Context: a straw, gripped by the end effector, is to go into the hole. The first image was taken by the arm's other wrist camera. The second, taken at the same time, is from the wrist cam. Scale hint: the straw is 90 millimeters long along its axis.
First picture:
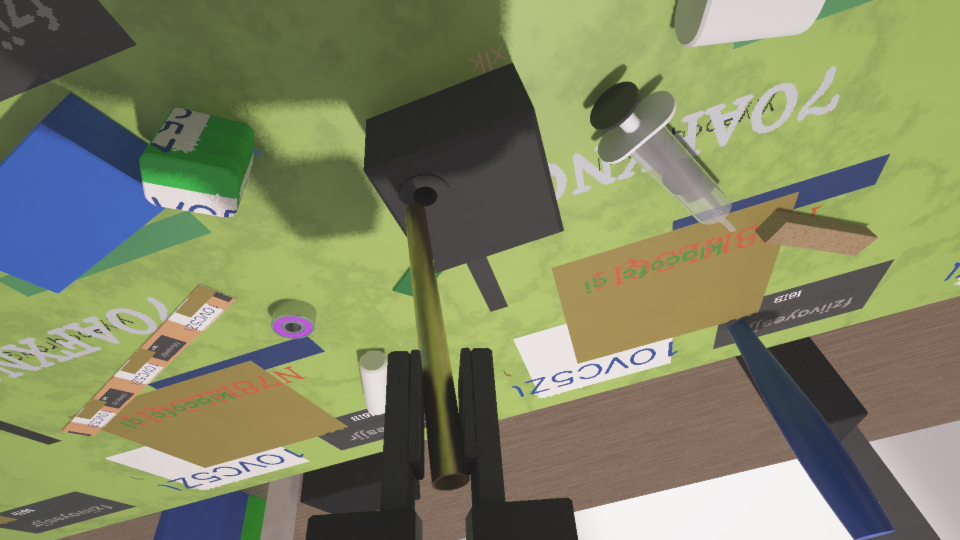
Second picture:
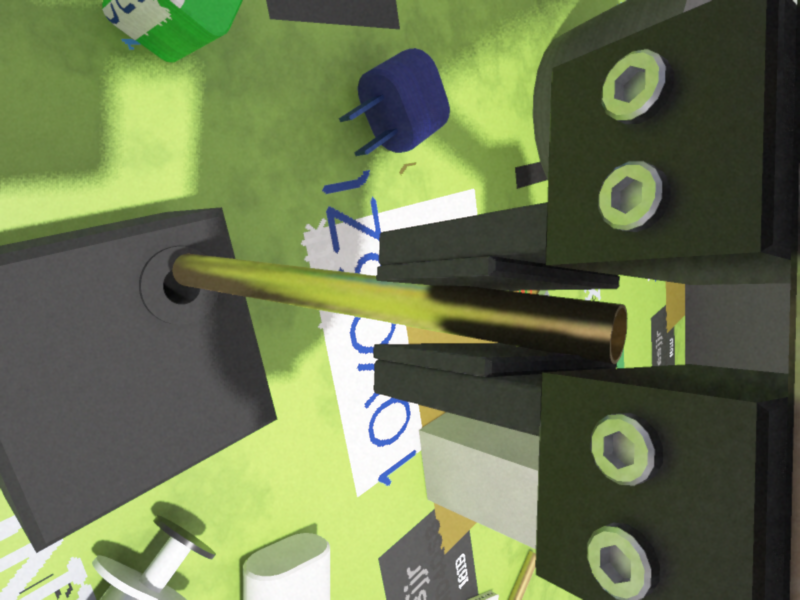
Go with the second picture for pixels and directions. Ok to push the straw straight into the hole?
Not yet. Tilt the straw's rear end 7° towards the camera, pivoting on its tip. Move the straw 3.7 mm down in the image and 1.8 mm away from the camera. Then slide it straight in.
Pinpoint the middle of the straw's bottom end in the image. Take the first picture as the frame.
[415, 212]
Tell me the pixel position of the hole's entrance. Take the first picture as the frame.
[425, 196]
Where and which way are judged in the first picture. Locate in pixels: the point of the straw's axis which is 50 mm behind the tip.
[429, 321]
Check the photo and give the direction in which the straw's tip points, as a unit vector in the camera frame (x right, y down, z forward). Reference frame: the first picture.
[-0.18, -0.63, 0.75]
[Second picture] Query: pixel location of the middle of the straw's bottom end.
[188, 269]
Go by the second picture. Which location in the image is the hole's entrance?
[182, 285]
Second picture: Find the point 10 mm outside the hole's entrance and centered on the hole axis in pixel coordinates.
[202, 288]
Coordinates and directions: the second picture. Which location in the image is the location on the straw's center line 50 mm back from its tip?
[360, 295]
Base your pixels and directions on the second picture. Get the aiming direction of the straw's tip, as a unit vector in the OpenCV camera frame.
[-0.80, -0.12, 0.59]
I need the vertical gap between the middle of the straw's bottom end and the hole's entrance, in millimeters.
6.0 mm
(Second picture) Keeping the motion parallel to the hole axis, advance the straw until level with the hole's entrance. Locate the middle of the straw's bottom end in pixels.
[176, 268]
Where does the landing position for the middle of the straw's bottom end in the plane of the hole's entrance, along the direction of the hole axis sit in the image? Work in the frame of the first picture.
[414, 200]
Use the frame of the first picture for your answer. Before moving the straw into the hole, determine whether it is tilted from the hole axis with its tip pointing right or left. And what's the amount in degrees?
Left, 2°
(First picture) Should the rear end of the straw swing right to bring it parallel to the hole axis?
No
